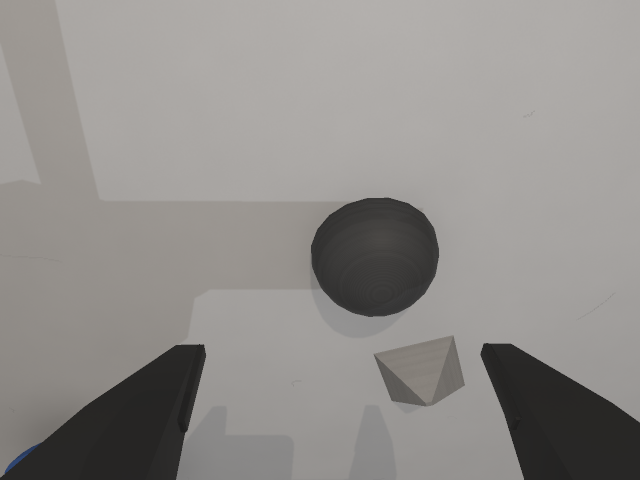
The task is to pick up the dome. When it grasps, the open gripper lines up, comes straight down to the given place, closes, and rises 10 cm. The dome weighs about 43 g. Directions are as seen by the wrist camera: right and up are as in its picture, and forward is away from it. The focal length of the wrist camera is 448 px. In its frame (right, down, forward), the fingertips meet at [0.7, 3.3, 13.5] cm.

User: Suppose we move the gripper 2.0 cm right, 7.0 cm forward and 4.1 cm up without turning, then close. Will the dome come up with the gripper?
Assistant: No.

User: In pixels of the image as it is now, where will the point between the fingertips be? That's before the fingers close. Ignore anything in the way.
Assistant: [379, 220]

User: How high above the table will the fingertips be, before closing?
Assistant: 1.4 cm

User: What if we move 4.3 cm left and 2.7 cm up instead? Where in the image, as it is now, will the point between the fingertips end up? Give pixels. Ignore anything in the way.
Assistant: [199, 257]

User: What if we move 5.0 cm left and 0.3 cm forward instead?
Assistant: [180, 346]

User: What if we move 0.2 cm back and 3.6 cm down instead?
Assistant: [344, 471]

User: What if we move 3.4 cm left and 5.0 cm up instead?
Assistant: [229, 183]
